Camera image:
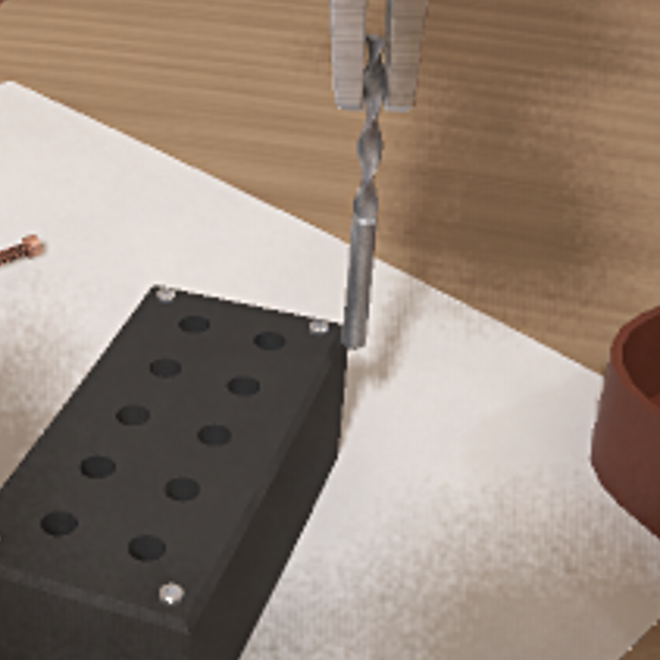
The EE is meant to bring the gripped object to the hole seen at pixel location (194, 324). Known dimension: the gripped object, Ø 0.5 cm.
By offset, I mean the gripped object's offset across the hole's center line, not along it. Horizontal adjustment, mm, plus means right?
-33.5 mm
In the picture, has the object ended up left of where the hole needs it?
No
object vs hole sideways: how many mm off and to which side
33.5 mm, right
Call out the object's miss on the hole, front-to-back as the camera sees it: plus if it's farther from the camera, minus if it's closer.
-6.3 mm
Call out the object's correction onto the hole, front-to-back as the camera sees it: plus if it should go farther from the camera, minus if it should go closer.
+6.3 mm
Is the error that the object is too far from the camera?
No
